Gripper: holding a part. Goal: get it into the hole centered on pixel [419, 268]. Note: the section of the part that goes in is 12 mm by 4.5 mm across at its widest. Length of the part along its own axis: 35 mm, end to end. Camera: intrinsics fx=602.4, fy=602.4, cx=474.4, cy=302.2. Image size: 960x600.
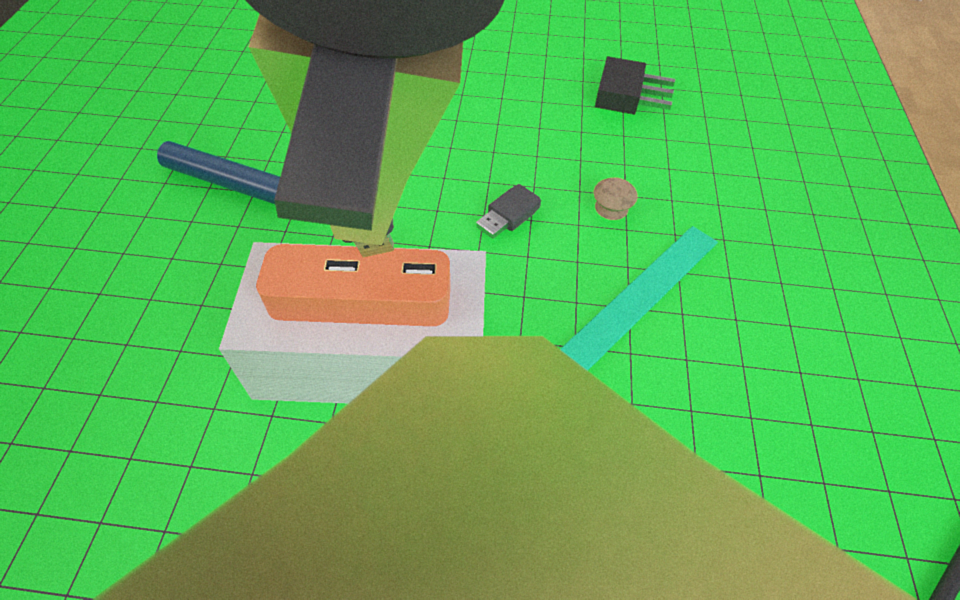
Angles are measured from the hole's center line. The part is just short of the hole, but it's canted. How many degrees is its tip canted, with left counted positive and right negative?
-11°

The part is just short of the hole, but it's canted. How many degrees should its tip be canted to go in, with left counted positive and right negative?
+11°

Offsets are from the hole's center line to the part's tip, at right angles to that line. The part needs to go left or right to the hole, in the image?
Right

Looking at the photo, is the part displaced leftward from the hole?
Yes

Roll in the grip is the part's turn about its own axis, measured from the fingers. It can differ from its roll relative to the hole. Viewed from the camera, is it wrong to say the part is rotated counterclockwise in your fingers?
No

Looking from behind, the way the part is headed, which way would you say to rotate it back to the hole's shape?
Clockwise.

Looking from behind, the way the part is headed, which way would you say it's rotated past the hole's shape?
Counterclockwise.
